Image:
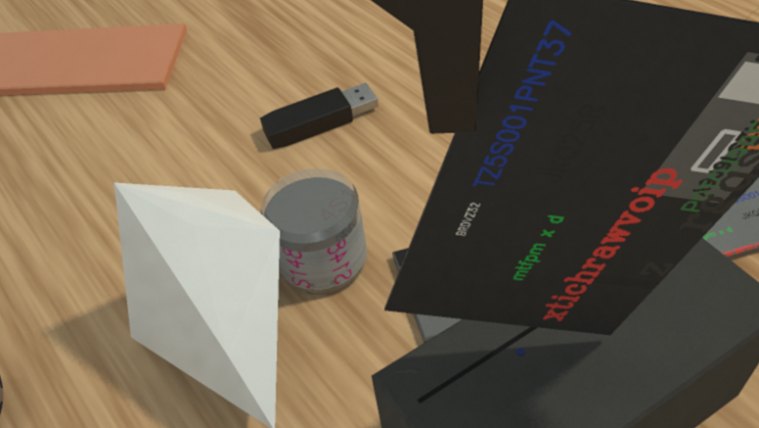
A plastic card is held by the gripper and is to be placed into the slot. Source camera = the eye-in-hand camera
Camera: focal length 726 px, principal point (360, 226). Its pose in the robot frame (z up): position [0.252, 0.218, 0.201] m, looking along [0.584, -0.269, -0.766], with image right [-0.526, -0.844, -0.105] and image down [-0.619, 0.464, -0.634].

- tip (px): (499, 322)
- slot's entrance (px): (511, 341)
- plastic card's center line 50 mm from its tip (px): (592, 182)
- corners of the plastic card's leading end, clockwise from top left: (390, 308), (603, 331), (604, 335), (390, 311)
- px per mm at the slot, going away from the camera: 3.6
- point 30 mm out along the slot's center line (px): (519, 268)
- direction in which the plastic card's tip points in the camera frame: [-0.18, 0.59, 0.78]
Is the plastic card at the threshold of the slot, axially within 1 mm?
no
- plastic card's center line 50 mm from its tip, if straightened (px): (511, 171)
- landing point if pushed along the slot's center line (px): (497, 344)
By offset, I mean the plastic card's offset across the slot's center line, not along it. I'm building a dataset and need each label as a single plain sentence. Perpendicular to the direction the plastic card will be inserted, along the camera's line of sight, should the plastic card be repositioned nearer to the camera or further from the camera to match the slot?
It should be repositioned further from the camera.
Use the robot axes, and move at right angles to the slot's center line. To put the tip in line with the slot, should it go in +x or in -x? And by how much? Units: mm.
-x, 1.3 mm
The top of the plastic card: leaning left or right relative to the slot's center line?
right
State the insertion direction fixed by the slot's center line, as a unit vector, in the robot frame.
[0.00, 0.00, -1.00]
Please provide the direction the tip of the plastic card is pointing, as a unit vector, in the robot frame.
[0.18, 0.21, -0.96]
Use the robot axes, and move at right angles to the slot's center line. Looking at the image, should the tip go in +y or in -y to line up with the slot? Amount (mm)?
-y, 3.1 mm
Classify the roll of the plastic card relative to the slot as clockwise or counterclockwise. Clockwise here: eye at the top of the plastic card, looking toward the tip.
clockwise
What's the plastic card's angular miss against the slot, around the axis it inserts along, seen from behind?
33 degrees clockwise
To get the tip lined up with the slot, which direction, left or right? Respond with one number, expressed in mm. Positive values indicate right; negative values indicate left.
3.2
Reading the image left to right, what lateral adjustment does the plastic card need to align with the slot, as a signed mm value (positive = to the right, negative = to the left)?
+3.2 mm
